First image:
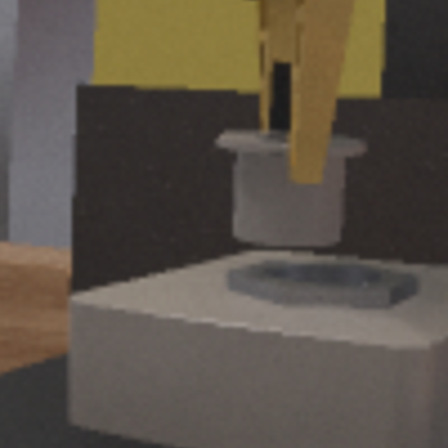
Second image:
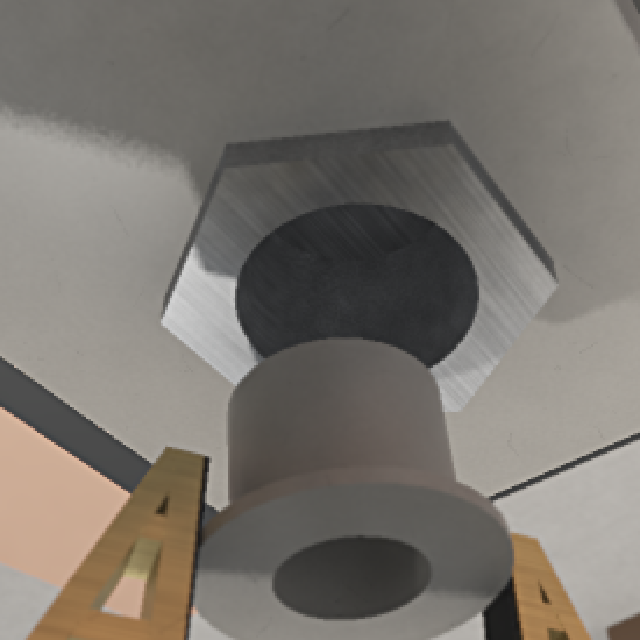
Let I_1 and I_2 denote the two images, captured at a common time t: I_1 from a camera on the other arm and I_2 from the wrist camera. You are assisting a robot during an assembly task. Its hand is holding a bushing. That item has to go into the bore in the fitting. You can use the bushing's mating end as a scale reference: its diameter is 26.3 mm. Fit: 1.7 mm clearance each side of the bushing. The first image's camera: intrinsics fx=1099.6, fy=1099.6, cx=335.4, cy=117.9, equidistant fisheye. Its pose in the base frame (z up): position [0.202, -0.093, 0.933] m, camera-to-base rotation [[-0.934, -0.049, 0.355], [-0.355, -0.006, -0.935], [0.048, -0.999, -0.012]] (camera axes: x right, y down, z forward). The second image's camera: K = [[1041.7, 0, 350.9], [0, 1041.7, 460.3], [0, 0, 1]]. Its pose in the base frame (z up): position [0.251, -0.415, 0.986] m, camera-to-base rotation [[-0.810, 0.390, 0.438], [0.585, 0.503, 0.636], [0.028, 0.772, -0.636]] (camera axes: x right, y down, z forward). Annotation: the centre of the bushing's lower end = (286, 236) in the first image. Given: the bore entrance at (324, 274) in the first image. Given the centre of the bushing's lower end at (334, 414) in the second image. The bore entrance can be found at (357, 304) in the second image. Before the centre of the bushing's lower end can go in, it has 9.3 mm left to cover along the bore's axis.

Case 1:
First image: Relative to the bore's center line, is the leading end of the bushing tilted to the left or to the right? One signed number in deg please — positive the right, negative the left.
0
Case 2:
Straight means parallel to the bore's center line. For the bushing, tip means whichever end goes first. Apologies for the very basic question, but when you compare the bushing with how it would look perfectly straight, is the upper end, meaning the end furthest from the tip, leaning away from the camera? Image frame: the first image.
No
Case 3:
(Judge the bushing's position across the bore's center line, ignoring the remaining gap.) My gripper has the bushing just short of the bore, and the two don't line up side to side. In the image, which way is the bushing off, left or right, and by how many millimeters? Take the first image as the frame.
Left, 9.6 mm
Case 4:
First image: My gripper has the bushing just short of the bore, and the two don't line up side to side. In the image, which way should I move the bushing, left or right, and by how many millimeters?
Right, 9.6 mm
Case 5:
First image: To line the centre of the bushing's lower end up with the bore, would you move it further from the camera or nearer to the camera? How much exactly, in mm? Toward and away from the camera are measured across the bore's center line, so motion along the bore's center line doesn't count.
2.5 mm further
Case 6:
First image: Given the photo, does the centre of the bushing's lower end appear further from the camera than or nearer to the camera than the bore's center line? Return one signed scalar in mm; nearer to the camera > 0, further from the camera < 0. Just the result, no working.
2.5
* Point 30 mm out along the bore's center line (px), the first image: (330, 152)
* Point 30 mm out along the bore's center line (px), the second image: (366, 501)
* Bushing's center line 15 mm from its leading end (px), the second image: (345, 514)
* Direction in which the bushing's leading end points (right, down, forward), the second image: [-0.09, -0.79, 0.61]
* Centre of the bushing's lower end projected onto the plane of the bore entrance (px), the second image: (333, 360)
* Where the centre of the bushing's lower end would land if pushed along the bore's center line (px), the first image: (285, 273)
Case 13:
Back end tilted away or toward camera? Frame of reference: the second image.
away
